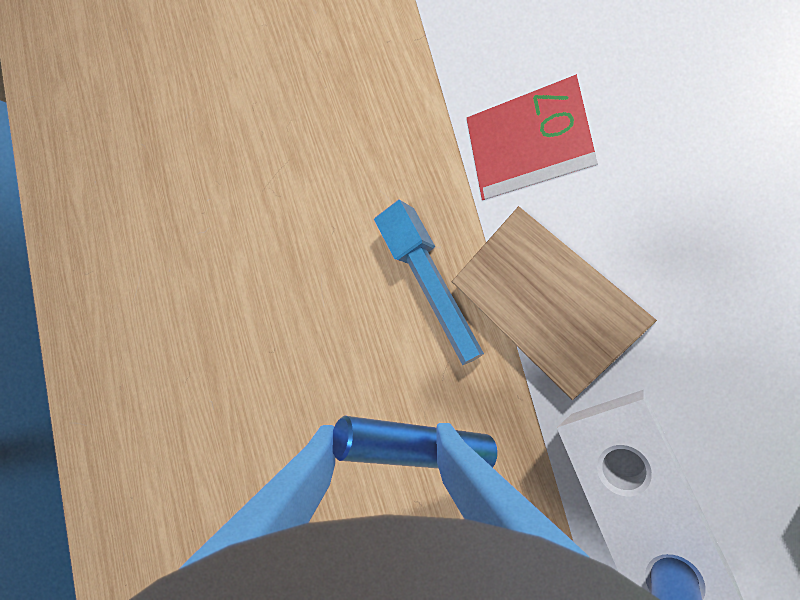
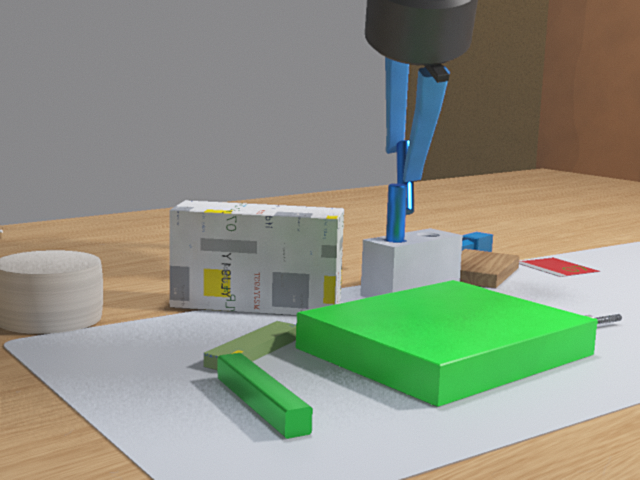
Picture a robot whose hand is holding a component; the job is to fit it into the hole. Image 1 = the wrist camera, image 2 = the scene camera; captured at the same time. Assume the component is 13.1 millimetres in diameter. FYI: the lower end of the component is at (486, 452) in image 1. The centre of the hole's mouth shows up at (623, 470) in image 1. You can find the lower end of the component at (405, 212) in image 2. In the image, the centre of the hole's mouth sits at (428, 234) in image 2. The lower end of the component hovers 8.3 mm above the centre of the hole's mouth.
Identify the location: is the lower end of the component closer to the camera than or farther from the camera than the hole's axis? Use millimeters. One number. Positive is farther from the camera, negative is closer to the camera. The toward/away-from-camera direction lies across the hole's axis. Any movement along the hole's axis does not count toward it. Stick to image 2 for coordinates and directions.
41

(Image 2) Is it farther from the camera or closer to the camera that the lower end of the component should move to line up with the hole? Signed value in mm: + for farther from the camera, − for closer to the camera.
-41

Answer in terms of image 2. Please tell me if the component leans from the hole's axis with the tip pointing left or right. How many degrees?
right, 4°

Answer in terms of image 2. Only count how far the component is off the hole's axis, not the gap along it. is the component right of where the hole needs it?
no

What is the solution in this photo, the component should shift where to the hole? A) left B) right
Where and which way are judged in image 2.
B

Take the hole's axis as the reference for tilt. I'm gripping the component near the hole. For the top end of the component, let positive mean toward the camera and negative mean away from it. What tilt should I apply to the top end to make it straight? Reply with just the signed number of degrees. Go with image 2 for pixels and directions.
33

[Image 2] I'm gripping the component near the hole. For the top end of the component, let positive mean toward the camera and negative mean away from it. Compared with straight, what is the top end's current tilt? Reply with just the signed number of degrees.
-33
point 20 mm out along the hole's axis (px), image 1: (621, 485)
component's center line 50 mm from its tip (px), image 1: (364, 440)
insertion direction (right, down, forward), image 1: [0.45, 0.09, 0.89]
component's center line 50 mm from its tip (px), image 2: (404, 153)
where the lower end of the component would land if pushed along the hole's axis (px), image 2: (405, 223)
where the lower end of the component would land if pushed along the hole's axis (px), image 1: (492, 448)
